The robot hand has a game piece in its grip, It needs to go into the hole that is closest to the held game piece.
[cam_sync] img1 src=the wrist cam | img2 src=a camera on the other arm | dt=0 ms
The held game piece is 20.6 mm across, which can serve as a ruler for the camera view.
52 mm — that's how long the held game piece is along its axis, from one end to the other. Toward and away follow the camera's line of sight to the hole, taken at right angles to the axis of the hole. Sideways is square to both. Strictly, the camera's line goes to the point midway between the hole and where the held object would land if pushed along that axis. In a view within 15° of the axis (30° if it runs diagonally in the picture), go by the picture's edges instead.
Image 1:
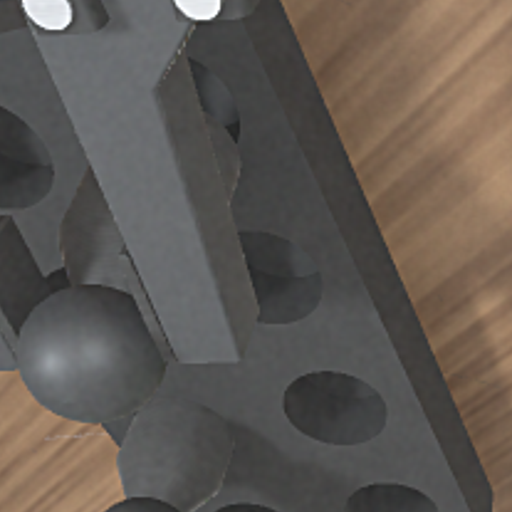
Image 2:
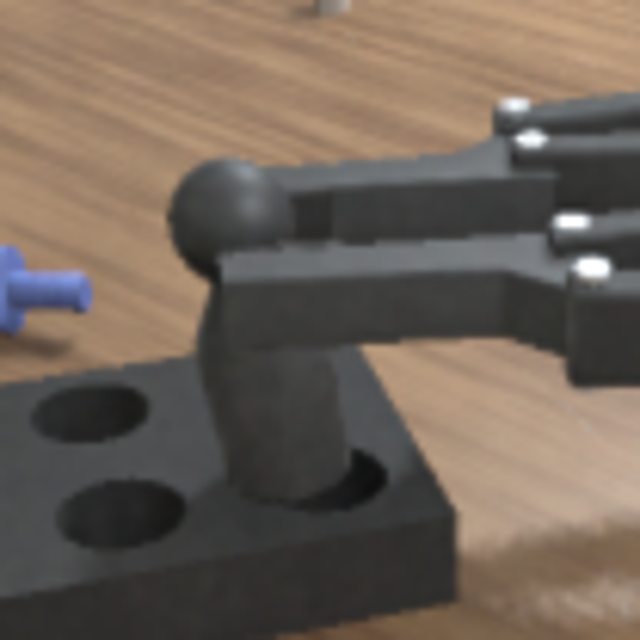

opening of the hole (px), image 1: (172, 112)
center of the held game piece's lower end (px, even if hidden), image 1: (175, 149)
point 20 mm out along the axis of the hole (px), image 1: (131, 183)
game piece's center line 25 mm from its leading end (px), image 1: (131, 259)
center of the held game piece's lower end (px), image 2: (289, 470)
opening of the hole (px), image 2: (324, 477)
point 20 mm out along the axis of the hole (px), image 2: (317, 368)
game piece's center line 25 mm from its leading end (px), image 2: (257, 333)
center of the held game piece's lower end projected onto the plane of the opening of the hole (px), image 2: (290, 477)
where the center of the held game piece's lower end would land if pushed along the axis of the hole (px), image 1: (178, 144)
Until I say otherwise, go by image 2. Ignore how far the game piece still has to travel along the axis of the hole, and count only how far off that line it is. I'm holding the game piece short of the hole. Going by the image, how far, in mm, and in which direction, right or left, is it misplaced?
5.6 mm, left
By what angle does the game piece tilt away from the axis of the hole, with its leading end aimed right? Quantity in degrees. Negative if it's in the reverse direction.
+7
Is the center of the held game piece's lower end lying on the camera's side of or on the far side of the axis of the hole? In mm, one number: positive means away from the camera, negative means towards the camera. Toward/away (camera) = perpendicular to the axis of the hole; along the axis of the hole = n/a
+0.8
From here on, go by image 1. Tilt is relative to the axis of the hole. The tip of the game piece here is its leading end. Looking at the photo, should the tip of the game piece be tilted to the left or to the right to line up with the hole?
To the right.
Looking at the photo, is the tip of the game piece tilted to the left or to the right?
To the left.
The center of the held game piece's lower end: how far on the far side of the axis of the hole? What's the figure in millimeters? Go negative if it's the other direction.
+4.8
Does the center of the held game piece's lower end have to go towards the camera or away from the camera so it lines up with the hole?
towards
